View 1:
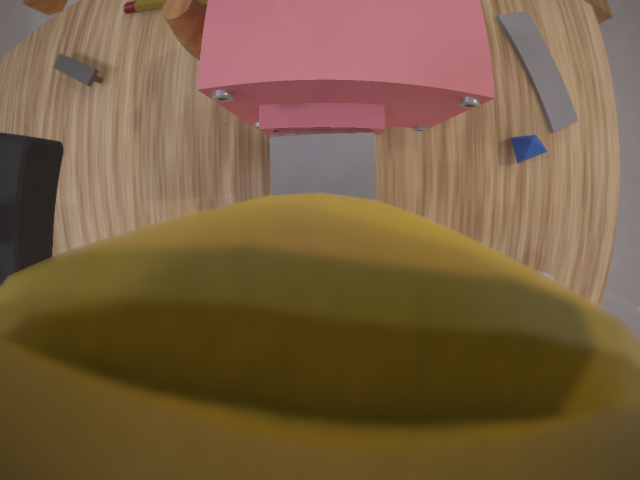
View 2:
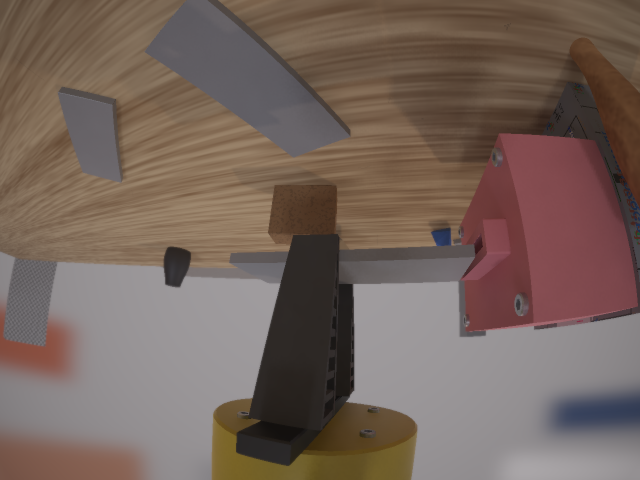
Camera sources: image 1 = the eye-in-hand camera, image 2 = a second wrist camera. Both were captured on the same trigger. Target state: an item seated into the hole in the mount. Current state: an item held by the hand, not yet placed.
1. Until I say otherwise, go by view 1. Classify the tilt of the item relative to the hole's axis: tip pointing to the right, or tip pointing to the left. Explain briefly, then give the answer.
Tip at (321, 134)
10 mm back along its center line: (322, 165)
If it were straight, that would be at (321, 165)
The difference has a component of 1.1 px to the right
At about 3.16 px/mm, that's 1.1 / 3.16 = 0.3 mm
Its back end leans asin(0.3 / 10) = 2° that way, so its tip points to the left
=> left
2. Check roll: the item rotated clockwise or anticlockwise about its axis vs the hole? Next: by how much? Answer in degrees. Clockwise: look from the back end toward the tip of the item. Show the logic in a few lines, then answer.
Across its tip, its midline runs from (271, 137) to (373, 133)
Matched to the hole, that would run from (270, 137) to (373, 133)
So it's rolled about 2° anticlockwise
=> anticlockwise, 2°
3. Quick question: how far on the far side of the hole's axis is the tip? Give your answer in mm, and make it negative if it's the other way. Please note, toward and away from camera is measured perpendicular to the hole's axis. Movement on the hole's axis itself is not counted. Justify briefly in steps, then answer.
View 1: tip at (321, 134), hole at (322, 130)
View 2: tip at (465, 265), hole at (470, 254)
Let g be the gap along the axis, d the offset away from view 1's camera, and s the offset to the right in view 1
s ≈ -0.2 mm
In view 1 it looks 1.3 mm out along the axis: 0.98 g + 0.18 d = 1.3
In view 2 it looks 3.9 mm across the axis (down is positive): -0.97 d + 0.26 s = 3.9
Solving: g = 2.1 mm, d = -4.1 mm
=> -4.1
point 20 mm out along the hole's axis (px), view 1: (322, 189)
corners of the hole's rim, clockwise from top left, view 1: (271, 130), (373, 130), (371, 132), (274, 132)
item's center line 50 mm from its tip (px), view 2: (333, 269)
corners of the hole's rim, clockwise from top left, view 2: (481, 233), (482, 246), (461, 270), (461, 260)
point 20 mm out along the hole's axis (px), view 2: (418, 256)
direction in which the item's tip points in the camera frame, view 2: [0.95, -0.04, -0.30]
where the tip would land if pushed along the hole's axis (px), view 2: (471, 265)
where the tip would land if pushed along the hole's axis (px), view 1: (321, 128)
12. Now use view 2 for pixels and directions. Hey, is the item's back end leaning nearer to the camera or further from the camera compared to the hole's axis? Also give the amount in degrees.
further, 2°
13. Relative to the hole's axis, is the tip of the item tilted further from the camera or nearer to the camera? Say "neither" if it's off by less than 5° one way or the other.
neither
